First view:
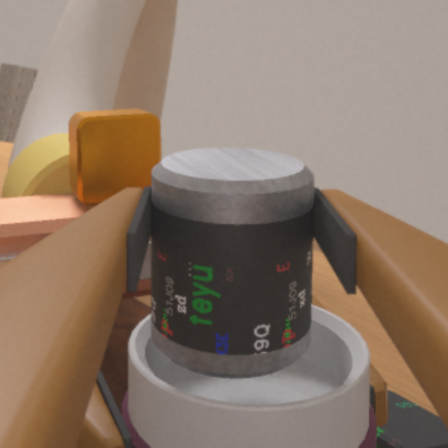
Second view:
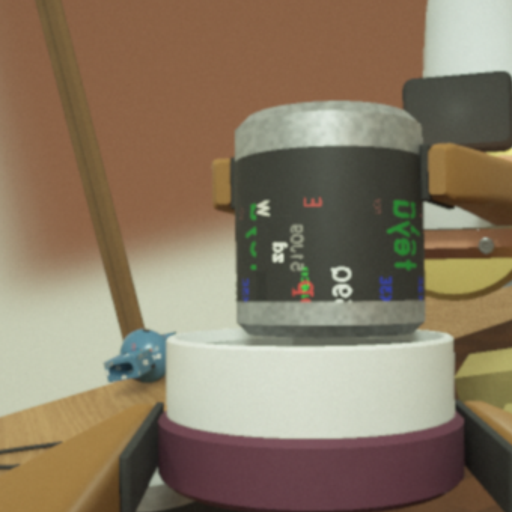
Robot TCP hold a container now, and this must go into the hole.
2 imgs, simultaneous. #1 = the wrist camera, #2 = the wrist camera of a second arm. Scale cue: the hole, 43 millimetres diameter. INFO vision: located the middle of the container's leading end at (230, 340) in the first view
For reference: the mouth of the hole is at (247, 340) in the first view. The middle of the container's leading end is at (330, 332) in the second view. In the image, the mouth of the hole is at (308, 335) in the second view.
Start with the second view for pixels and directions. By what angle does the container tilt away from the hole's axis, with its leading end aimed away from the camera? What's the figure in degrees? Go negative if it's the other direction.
-1.0
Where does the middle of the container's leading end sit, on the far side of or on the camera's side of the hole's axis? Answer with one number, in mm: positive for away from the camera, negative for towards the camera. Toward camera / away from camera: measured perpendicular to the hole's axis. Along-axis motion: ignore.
-0.1
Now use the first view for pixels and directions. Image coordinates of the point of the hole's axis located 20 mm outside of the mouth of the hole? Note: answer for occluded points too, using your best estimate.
(247, 246)
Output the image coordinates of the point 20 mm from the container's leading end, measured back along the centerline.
(231, 246)
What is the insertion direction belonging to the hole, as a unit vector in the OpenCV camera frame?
[0.00, 1.00, 0.05]
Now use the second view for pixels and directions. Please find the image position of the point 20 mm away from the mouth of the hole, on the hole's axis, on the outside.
(307, 222)
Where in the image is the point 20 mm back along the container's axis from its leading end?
(328, 219)
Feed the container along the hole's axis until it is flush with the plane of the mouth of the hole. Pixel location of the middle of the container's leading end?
(330, 335)
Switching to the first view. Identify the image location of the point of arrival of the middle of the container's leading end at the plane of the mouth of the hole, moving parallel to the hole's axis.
(230, 342)
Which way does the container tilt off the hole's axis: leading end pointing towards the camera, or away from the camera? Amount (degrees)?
0.9 deg away
